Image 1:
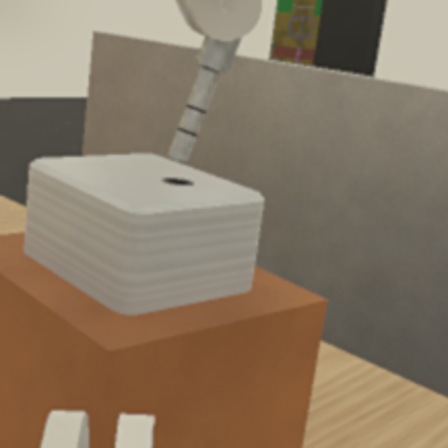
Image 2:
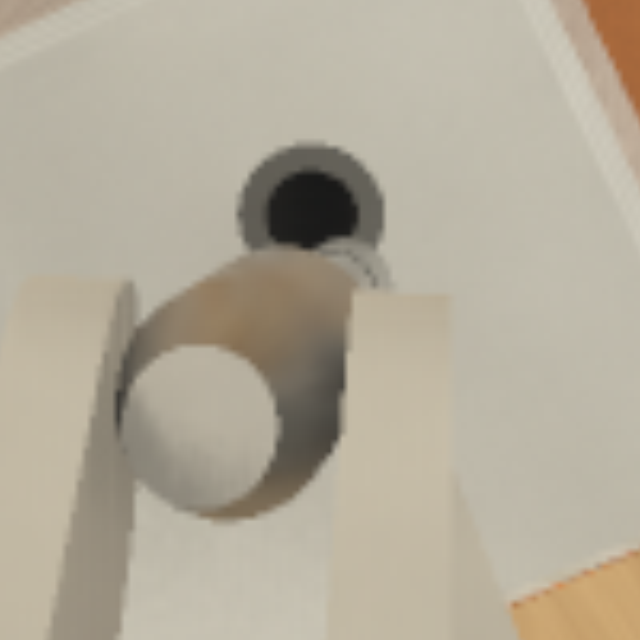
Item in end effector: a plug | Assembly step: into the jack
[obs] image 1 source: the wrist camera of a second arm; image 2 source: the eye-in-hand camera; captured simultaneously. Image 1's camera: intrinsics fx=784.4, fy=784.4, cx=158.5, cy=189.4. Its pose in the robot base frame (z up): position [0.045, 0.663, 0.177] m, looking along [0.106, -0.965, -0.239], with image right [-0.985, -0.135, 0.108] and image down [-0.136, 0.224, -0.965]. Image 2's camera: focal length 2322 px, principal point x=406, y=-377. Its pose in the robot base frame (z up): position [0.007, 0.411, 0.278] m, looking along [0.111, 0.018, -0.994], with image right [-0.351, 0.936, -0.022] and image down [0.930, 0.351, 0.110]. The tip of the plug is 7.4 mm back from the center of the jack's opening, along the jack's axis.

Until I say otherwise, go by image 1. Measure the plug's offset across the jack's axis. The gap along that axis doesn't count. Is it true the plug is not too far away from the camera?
Yes

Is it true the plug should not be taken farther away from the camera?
No

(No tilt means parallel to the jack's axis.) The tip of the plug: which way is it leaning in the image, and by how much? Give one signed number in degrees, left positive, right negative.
14.2°

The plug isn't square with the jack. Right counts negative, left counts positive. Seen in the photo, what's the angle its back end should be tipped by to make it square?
14.2°

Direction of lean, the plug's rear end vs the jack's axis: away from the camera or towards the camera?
Away

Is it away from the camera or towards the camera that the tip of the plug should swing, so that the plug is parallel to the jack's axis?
Away
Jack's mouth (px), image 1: x=178, y=181
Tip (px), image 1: x=176, y=160
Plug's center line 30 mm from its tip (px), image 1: x=211, y=69
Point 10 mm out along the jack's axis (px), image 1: x=181, y=150
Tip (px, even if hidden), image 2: x=346, y=285
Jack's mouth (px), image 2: x=311, y=214
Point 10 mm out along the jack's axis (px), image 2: x=302, y=269
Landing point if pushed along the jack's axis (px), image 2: x=351, y=244
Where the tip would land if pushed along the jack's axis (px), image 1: x=173, y=183

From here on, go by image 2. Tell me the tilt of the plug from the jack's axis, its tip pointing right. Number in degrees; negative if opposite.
+6.3

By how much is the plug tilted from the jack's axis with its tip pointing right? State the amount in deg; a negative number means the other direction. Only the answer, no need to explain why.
+6.3
